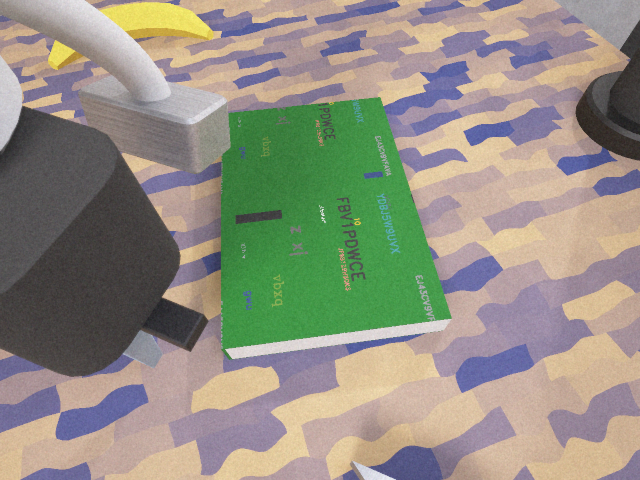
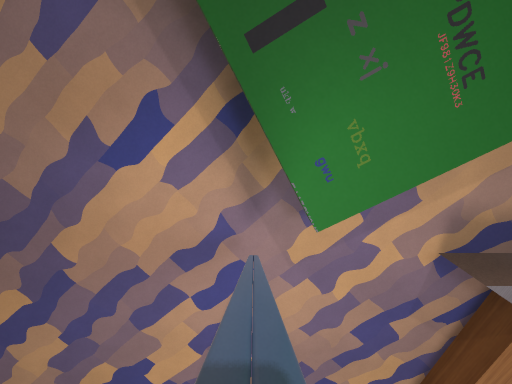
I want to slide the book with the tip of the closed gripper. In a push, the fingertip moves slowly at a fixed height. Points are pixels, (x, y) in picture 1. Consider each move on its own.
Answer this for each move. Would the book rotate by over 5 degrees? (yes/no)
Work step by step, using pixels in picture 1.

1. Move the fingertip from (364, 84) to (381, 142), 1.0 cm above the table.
Center of mass: (316, 207)
Looking along the push, its line passes 5.9 cm left of the center of mass.
Pushing on the left turns it clockwise.
Answer: yes

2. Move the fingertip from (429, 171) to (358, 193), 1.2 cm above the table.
Center of mass: (316, 207)
The line of the push goes through the center of mass.
That leaves almost no lever to turn it.
Answer: no

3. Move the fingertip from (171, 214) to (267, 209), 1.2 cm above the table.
Center of mass: (316, 207)
Looking along the push, its line passes 0.1 cm right of the center of mass.
That leaves almost no lever to turn it.
Answer: no

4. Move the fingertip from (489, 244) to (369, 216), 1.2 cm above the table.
Center of mass: (316, 207)
Looking along the push, its line passes 0.1 cm right of the center of mass.
That leaves almost no lever to turn it.
Answer: no

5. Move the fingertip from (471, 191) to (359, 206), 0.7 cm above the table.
Center of mass: (316, 207)
Looking along the push, its line passes 0.1 cm left of the center of mass.
That leaves almost no lever to turn it.
Answer: no

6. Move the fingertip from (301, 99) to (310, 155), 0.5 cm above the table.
Center of mass: (316, 207)
Looking along the push, its line passes 0.2 cm left of the center of mass.
That leaves almost no lever to turn it.
Answer: no

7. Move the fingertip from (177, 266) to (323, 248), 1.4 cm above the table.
Center of mass: (316, 207)
Looking along the push, its line passes 3.6 cm right of the center of mass.
Pushing on the right turns it counterclockwise.
Answer: yes

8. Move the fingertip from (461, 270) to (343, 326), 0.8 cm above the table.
Center of mass: (316, 207)
Looking along the push, its line passes 8.5 cm left of the center of mass.
Pushing on the left turns it clockwise.
Answer: yes
